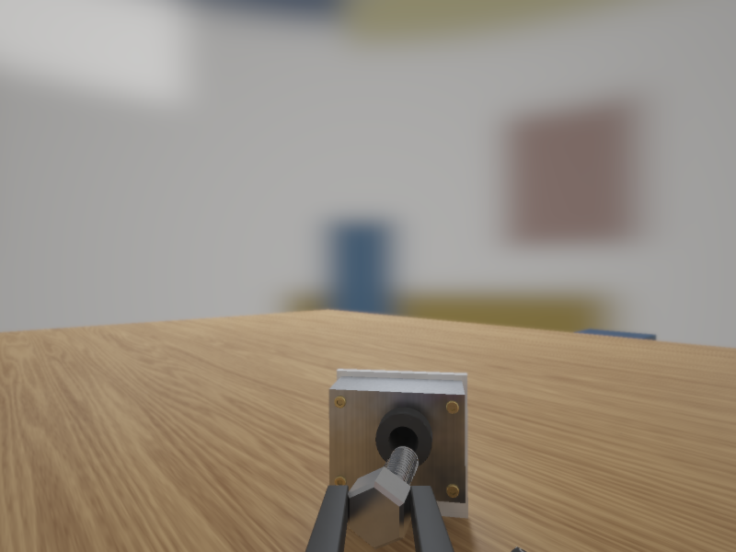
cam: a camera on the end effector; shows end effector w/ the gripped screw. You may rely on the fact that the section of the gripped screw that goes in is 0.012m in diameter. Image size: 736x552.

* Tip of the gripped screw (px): [404, 460]
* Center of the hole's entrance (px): [403, 441]
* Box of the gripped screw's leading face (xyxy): [391, 445, 418, 474]
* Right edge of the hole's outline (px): [418, 445]
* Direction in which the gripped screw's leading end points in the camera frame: [0.31, 0.00, 0.95]
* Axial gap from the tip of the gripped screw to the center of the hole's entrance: 8.7 mm
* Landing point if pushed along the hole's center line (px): [406, 451]
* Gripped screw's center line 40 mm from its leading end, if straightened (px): [394, 515]

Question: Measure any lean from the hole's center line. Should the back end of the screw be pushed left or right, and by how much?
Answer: Right, 8°

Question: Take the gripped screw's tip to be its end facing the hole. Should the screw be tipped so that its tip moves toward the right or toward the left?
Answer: Its tip should move toward the left.

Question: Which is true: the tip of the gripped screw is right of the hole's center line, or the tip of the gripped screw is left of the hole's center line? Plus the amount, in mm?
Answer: Right, 2.1 mm

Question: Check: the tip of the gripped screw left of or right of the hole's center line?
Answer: Right

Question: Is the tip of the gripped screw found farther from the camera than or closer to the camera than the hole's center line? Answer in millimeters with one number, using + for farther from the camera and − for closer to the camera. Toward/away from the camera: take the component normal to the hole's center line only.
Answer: 3.8

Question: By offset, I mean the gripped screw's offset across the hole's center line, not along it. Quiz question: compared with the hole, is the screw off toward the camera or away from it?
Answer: Away from it
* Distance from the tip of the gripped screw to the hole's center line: 4.3 mm
